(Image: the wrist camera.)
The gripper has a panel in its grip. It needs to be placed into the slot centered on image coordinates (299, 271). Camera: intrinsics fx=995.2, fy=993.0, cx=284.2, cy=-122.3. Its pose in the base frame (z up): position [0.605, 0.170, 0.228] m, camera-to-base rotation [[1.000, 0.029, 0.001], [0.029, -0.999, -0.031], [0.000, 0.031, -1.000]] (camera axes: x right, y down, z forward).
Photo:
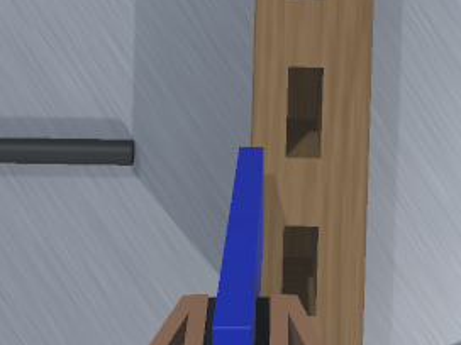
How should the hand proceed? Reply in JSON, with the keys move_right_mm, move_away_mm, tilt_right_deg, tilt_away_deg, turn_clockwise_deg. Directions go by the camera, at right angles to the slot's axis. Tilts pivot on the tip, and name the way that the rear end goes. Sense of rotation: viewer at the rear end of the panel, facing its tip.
{"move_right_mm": 9.4, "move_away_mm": 18.5, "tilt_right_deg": 0, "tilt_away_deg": 0, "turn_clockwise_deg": 2}
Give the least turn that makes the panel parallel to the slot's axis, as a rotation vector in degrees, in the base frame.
[0, 0, 0]
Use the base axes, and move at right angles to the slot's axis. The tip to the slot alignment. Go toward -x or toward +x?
+x
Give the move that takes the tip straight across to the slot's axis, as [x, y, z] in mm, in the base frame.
[9.6, -18.5, 0.0]
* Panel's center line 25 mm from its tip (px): (246, 241)
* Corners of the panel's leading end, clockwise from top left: (239, 146), (263, 146), (263, 229), (239, 229)
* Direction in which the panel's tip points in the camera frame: [0.00, -0.03, 1.00]
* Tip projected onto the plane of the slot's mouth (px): (252, 175)
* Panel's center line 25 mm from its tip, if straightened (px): (246, 241)
